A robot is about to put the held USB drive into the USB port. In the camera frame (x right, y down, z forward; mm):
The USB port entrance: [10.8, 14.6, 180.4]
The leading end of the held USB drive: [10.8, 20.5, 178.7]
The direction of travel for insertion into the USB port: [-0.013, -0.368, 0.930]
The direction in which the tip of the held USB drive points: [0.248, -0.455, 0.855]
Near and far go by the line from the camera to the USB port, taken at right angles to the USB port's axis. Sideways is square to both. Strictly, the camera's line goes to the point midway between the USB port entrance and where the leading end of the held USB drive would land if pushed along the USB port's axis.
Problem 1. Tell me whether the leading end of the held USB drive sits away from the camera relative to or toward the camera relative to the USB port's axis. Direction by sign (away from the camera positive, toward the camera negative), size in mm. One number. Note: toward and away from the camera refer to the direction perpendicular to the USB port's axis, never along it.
+5
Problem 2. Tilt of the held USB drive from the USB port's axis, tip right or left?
Right
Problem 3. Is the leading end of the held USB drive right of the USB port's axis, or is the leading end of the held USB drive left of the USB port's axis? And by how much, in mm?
Left, 1 mm
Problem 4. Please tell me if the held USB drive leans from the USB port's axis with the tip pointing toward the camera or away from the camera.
Toward
